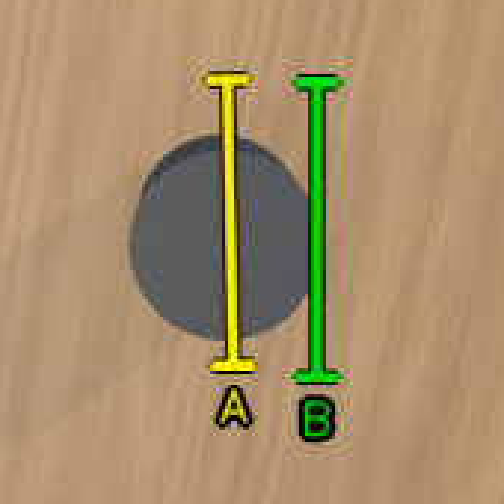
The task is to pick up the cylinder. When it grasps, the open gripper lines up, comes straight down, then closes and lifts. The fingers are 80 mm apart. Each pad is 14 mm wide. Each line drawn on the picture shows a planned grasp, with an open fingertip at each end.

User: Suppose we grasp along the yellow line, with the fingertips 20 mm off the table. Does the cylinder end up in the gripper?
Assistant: Yes.
